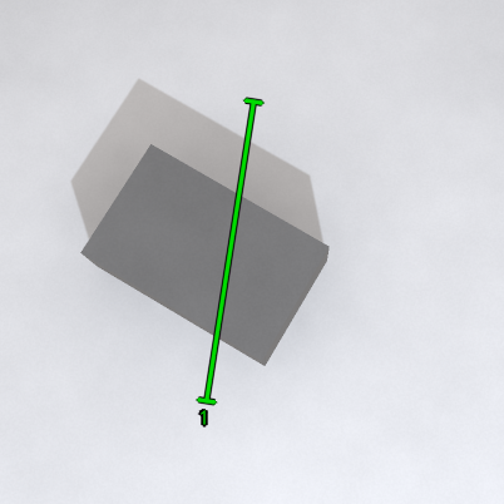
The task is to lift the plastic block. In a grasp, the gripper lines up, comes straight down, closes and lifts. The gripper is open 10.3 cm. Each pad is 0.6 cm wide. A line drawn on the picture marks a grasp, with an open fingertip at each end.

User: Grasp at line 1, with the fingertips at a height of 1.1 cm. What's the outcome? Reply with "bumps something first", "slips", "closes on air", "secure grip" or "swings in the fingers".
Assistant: secure grip
